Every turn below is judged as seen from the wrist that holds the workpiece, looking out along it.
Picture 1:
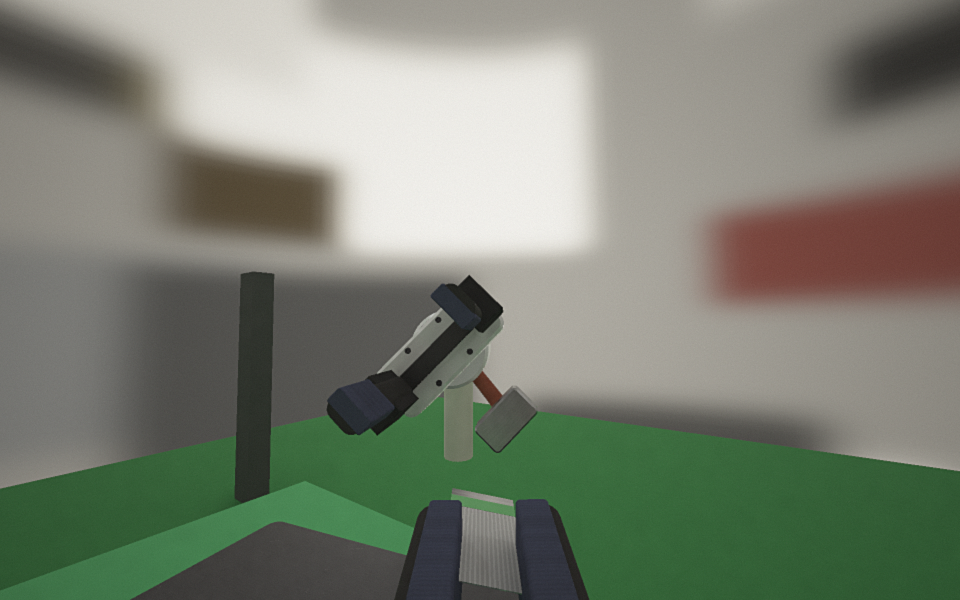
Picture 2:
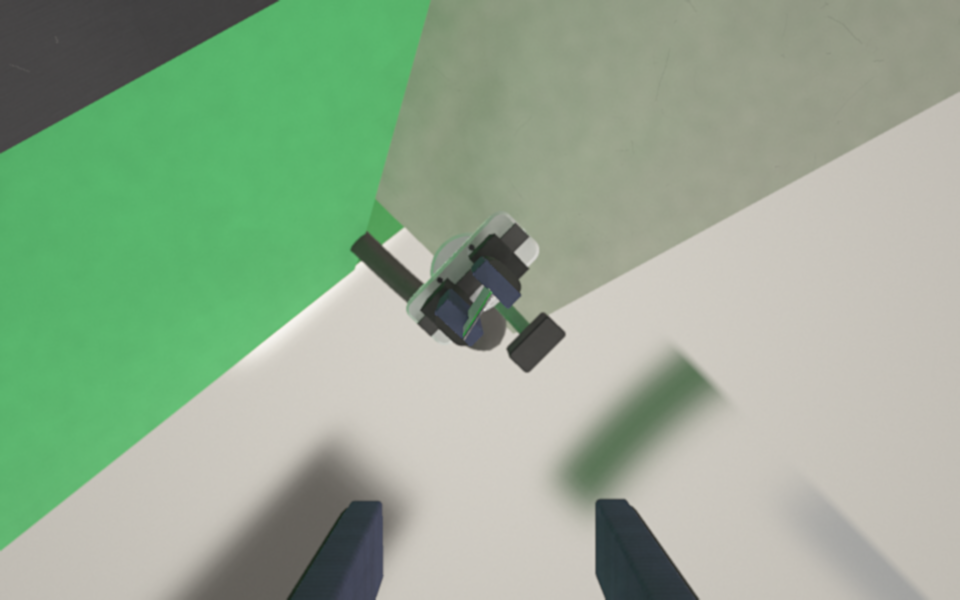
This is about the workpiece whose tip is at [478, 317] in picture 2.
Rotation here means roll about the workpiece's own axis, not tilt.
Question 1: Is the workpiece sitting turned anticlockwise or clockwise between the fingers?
clockwise
